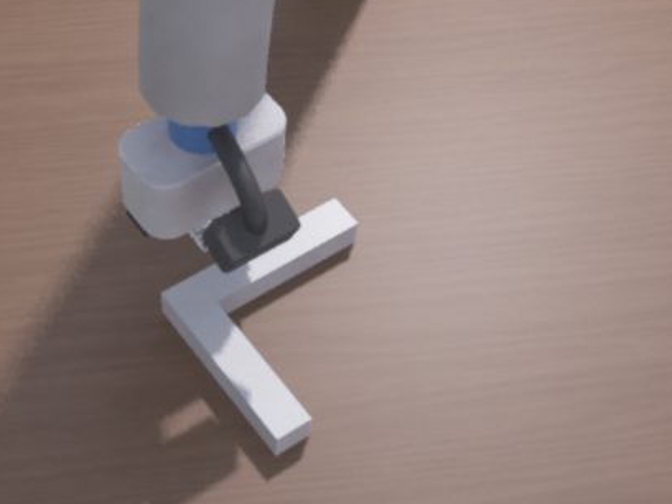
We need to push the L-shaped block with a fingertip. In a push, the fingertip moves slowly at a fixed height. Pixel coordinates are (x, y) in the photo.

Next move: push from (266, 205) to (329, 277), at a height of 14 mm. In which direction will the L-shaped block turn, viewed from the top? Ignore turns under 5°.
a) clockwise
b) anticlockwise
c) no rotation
a
